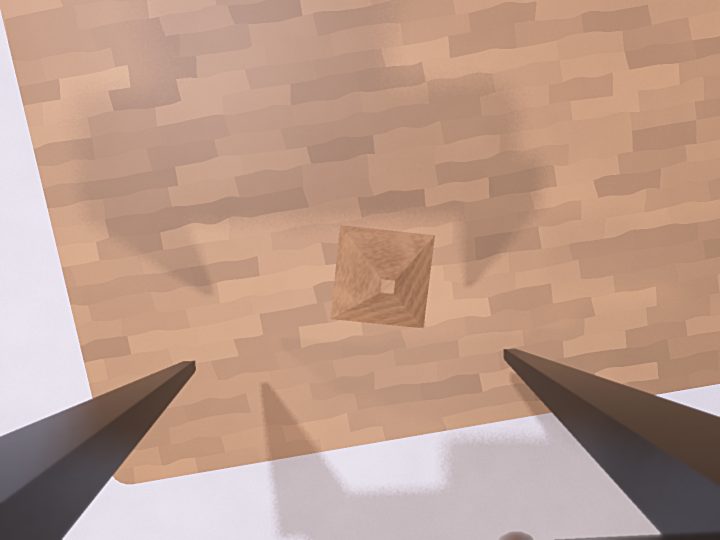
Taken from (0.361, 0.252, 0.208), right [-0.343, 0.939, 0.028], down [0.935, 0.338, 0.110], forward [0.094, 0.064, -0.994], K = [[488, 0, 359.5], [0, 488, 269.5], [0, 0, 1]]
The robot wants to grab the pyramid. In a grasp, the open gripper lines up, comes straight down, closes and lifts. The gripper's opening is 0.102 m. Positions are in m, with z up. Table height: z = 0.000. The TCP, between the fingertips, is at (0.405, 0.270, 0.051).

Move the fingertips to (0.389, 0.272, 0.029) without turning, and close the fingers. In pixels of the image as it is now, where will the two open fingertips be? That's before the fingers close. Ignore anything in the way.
(234, 308) and (508, 298)

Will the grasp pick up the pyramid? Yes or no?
No

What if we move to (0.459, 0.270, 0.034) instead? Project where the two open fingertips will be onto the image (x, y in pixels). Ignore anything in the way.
(164, 482) and (436, 471)

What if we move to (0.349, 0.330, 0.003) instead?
(408, 256) and (646, 248)

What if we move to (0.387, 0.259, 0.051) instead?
(181, 303) and (494, 292)
